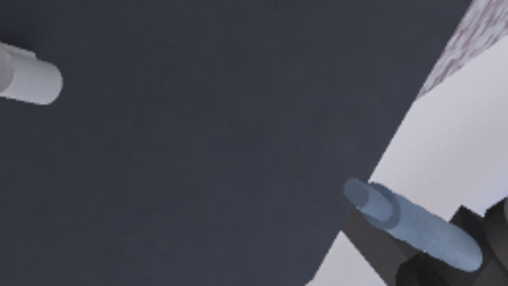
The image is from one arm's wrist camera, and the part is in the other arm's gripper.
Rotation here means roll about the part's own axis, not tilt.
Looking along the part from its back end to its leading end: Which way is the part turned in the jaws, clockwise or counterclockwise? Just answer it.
Clockwise
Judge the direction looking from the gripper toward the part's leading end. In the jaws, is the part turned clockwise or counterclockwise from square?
Clockwise
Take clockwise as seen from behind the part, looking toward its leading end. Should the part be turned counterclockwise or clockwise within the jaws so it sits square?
Counterclockwise
